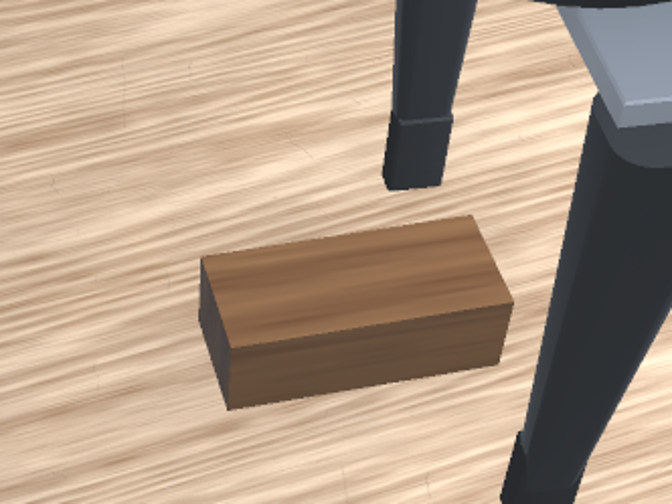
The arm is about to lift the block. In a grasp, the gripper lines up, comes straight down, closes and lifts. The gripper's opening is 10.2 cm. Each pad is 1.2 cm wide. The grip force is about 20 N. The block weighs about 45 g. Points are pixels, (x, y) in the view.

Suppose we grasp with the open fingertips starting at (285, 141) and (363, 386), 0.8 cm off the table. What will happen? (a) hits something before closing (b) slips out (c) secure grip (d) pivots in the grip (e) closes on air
c
